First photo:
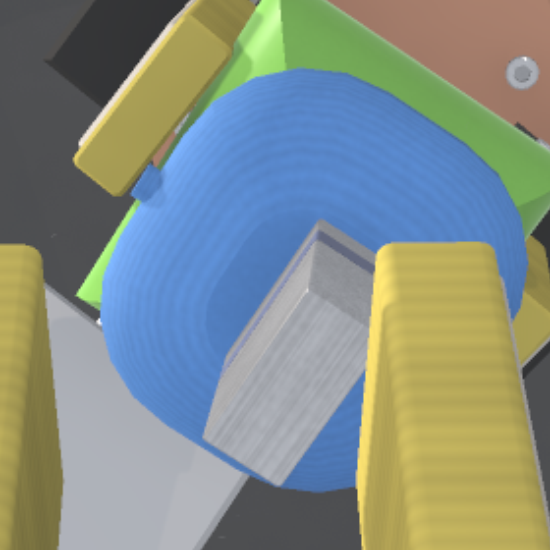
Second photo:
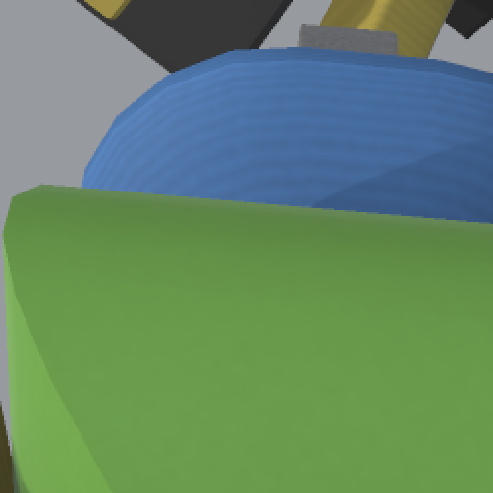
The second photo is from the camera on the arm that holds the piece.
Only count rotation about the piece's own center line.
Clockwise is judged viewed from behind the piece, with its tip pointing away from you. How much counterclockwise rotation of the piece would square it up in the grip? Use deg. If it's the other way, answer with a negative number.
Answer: 6.1
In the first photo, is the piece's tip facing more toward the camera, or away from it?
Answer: toward
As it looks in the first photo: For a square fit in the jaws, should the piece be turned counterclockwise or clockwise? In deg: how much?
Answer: clockwise, 6.1°
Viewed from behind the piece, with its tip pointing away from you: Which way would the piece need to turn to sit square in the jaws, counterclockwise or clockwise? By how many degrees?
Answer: counterclockwise, 6.1°
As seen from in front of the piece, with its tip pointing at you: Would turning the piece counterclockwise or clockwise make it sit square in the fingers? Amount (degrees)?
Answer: clockwise, 6.1°
